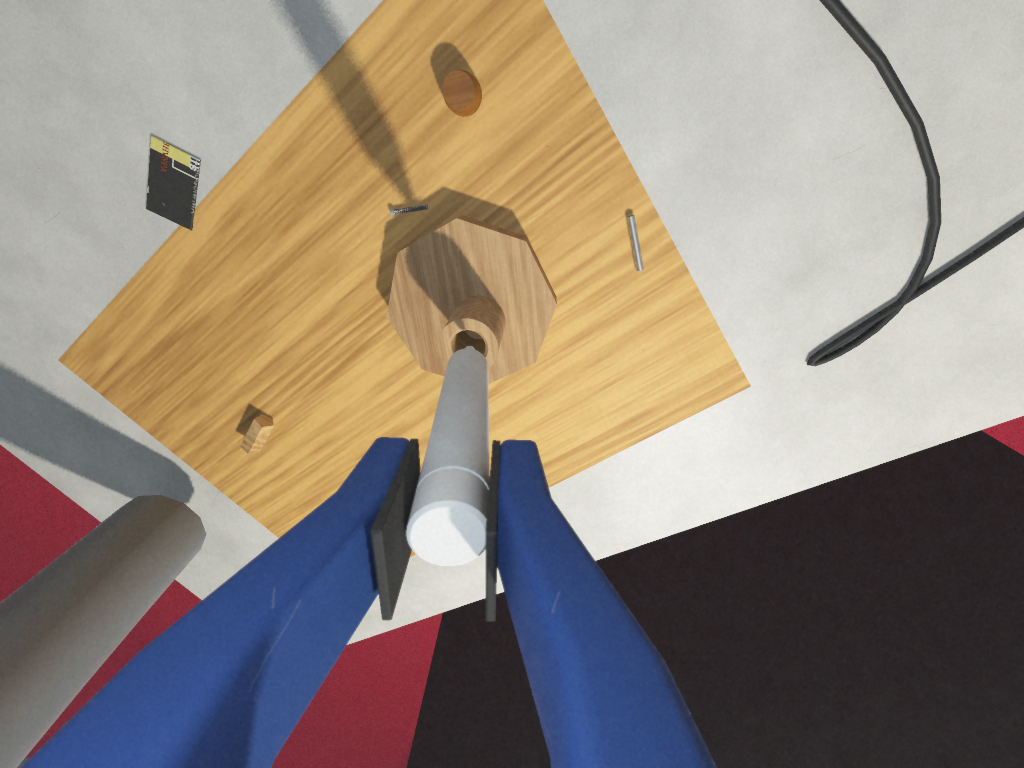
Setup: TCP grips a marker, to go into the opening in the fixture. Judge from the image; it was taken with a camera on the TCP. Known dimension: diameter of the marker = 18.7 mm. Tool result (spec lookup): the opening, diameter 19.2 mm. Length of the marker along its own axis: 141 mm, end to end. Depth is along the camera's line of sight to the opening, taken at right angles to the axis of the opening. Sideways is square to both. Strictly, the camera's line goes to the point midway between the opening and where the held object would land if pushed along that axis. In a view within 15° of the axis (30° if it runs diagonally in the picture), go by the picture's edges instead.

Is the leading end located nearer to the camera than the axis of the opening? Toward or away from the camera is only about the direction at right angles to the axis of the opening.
Yes
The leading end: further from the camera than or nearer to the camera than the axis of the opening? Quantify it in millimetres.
4.5 mm nearer
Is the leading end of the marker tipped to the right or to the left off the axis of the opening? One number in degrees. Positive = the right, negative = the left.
-5
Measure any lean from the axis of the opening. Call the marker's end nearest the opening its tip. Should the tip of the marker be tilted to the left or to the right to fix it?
The tip should be tilted to the right.
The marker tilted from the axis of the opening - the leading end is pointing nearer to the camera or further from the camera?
Further
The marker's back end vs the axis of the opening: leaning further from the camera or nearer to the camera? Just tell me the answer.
Nearer
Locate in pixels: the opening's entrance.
(467, 347)
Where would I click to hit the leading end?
(470, 346)
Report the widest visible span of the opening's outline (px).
35
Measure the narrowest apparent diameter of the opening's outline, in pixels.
32
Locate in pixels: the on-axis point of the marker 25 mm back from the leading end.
(468, 362)
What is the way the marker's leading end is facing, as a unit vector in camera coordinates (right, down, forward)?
[-0.06, -0.38, 0.92]
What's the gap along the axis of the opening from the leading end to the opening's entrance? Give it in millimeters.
7.1 mm
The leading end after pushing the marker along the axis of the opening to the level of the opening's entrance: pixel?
(472, 341)
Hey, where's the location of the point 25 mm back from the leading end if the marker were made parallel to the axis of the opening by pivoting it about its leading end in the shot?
(461, 365)
